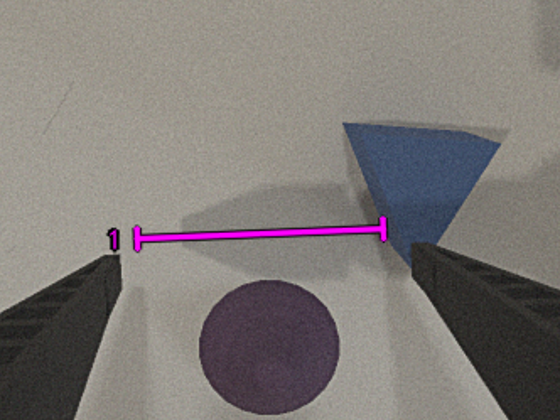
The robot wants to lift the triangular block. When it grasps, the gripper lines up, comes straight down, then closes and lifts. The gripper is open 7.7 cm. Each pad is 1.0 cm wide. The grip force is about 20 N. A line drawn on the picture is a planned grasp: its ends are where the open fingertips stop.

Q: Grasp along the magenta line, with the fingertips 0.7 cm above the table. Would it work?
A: No
